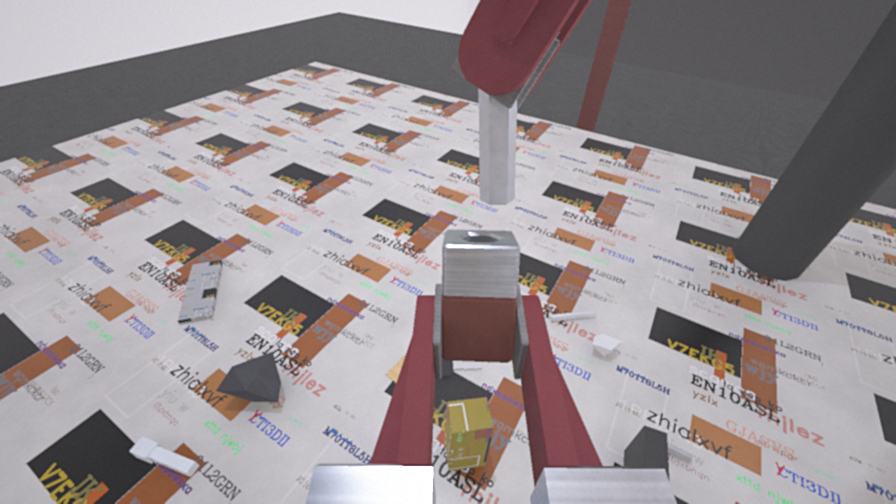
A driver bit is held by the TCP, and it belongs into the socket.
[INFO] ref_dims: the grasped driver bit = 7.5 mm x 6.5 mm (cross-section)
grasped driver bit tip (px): (497, 201)
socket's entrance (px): (480, 237)
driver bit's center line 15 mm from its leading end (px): (497, 129)
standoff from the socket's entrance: 6 mm
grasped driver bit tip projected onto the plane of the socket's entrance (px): (495, 227)
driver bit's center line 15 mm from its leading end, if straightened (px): (500, 129)
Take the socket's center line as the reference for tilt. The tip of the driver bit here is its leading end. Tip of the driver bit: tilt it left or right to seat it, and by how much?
Left by 3°
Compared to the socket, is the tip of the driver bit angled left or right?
Right.
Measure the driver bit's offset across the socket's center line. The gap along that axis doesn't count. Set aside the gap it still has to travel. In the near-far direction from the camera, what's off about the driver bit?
It's too far from the camera.
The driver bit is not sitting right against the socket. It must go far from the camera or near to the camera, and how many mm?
Near to the camera, by 9 mm.
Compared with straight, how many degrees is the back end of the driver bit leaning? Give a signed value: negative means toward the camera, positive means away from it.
-7°
